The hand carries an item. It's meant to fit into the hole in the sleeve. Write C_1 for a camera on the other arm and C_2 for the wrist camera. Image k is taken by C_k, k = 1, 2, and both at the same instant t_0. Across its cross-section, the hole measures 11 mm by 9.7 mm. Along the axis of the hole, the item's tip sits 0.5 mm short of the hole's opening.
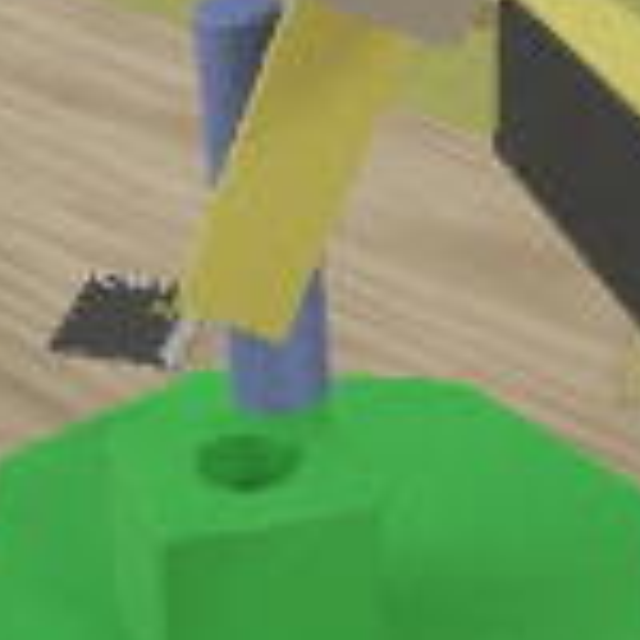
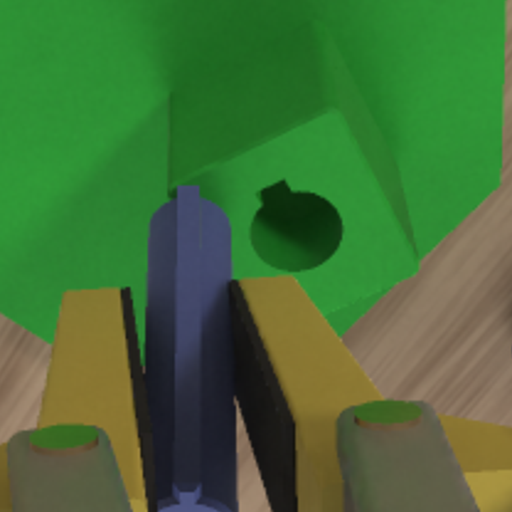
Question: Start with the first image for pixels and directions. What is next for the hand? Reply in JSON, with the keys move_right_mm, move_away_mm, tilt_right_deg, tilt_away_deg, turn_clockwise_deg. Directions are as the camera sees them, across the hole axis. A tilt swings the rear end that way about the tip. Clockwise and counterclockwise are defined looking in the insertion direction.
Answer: {"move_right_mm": -2.9, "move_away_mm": -10.7, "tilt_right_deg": 5, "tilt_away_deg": -2, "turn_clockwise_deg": -28}
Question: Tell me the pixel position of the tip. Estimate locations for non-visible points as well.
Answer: [275, 396]
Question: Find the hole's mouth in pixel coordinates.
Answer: [244, 462]
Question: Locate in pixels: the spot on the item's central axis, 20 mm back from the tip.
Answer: [258, 217]
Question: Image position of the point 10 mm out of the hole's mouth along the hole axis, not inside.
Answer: [244, 374]
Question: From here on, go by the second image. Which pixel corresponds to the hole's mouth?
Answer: [296, 232]
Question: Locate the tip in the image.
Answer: [189, 227]
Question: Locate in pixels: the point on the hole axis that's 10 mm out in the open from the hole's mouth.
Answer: [302, 286]
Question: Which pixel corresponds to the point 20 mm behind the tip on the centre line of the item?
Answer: [189, 358]
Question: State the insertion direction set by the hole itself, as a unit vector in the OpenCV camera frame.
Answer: [-0.02, -0.66, 0.75]
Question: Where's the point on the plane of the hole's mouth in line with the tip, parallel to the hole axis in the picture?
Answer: [189, 225]
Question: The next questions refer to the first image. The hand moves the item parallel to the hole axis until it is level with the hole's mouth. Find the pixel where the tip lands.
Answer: [275, 401]
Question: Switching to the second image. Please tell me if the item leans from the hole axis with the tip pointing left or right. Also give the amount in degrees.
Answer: 1.1° right
